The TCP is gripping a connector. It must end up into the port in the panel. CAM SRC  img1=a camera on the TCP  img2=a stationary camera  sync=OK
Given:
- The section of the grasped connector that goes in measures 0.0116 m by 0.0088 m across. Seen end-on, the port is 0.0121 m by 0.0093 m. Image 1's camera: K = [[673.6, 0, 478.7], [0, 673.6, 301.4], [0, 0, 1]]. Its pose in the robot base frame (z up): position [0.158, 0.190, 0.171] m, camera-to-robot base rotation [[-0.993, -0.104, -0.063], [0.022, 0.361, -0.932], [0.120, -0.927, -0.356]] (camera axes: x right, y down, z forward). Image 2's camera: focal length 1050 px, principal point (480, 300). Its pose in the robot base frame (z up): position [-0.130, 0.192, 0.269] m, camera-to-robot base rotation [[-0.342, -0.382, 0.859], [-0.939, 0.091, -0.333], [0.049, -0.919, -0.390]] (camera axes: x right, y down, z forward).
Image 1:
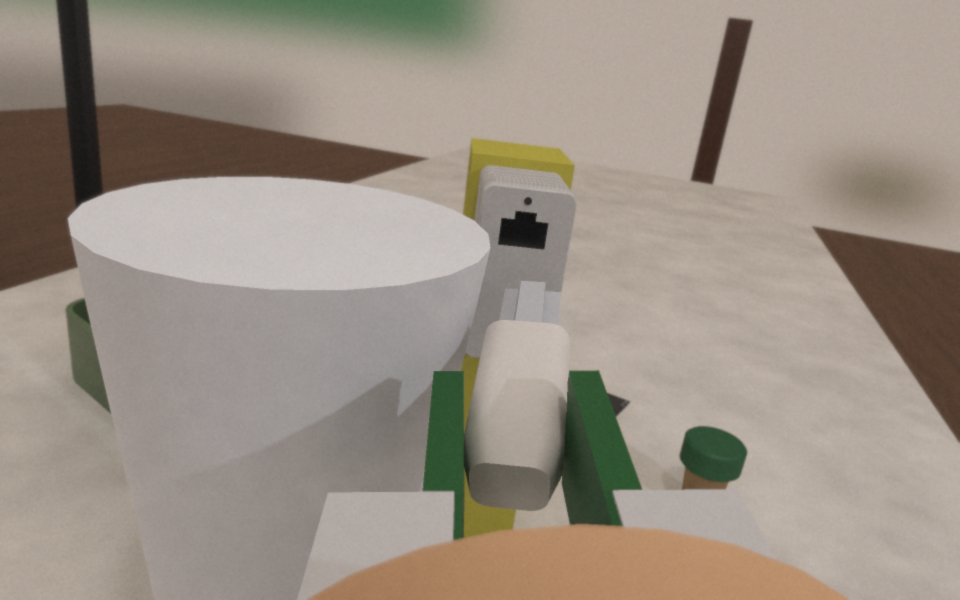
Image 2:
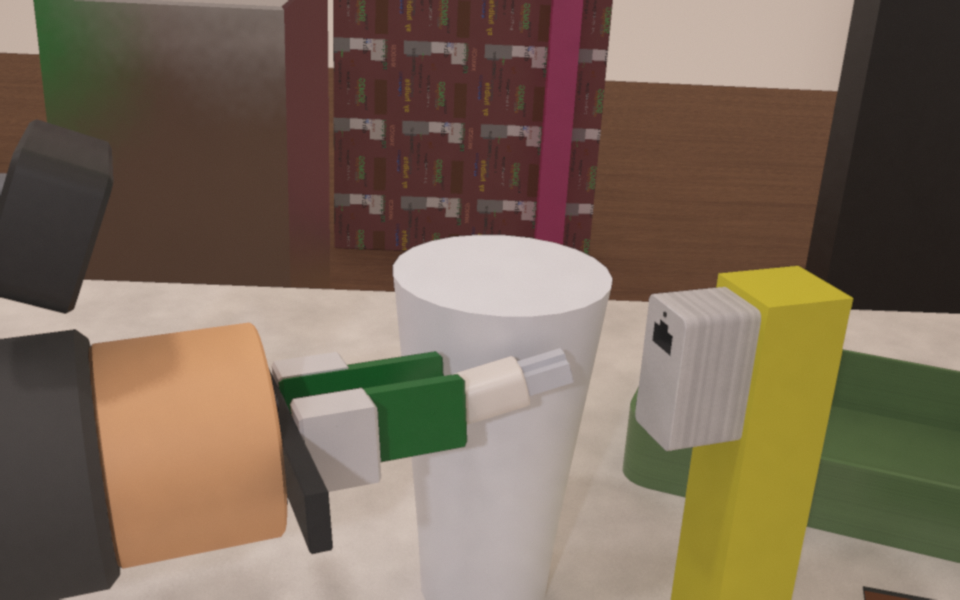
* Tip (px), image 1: (532, 302)
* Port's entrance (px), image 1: (523, 233)
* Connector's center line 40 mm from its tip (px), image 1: (514, 443)
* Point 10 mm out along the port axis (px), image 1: (526, 244)
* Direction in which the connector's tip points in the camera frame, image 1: [0.14, -0.58, 0.80]
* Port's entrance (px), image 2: (662, 338)
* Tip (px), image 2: (566, 366)
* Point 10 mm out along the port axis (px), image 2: (634, 341)
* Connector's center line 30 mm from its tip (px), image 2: (476, 394)
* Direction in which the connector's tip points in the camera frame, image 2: [0.95, -0.29, 0.10]
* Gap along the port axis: 34 mm
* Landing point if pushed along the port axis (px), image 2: (660, 354)
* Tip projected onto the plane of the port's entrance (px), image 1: (520, 255)
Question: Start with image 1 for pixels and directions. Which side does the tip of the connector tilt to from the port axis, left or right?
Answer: Right
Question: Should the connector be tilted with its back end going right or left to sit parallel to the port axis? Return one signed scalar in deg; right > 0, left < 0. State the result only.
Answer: 12.9
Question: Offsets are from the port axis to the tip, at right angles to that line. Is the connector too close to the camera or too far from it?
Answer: Too far
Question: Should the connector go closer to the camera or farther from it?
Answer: Closer
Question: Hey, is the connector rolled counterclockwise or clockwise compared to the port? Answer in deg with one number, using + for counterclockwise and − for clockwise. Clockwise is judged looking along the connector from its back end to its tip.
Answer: 6.7
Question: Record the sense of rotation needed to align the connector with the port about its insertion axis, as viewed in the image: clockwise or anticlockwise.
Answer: clockwise
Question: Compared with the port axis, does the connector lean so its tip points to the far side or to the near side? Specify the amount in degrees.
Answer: Near side, 11.6°
